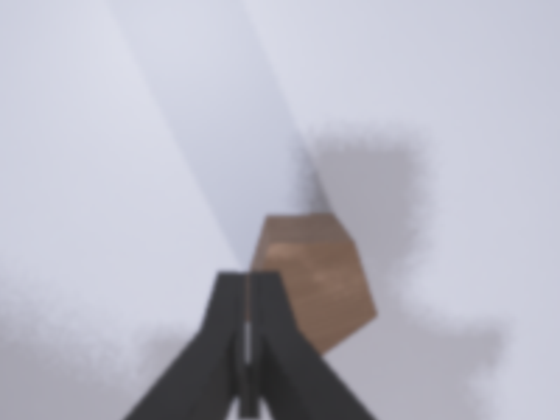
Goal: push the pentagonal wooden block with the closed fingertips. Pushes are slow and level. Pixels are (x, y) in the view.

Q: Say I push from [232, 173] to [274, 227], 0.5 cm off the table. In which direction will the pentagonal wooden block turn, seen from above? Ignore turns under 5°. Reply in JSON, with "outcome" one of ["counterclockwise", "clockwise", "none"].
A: {"outcome": "none"}
